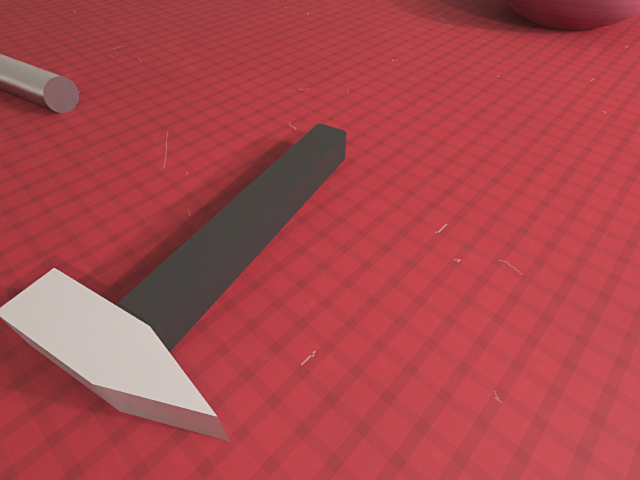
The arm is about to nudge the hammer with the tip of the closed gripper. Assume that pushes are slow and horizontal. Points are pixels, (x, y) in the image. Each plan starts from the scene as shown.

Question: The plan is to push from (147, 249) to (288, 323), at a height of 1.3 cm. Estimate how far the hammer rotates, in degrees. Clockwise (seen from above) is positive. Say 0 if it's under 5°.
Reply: 58

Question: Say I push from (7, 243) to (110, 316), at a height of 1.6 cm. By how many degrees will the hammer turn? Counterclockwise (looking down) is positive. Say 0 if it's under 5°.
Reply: 0

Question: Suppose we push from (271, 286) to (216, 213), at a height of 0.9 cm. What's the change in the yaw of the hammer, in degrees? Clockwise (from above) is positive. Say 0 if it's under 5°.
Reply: -35
